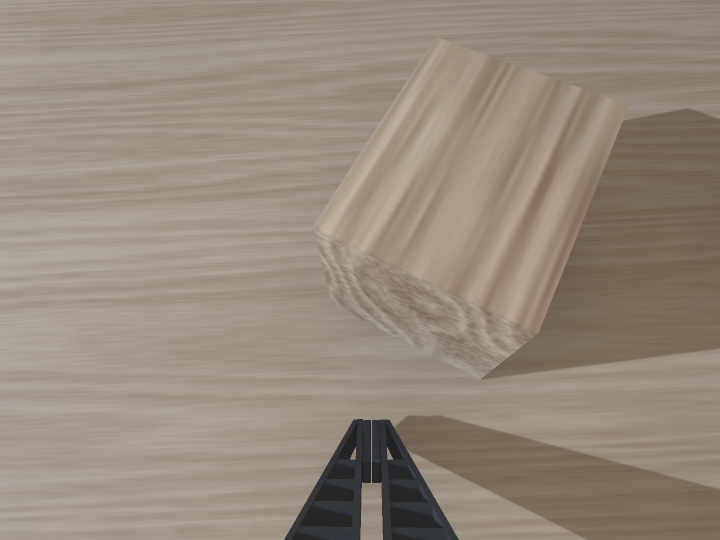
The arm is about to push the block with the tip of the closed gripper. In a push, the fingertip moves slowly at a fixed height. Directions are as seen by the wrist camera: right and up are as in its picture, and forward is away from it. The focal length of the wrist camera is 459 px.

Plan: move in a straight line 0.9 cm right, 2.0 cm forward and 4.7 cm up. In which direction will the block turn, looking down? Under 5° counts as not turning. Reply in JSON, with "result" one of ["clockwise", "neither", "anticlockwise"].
{"result": "clockwise"}

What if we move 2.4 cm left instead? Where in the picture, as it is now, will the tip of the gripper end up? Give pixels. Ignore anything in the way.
(289, 429)

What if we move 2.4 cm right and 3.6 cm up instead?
(451, 310)
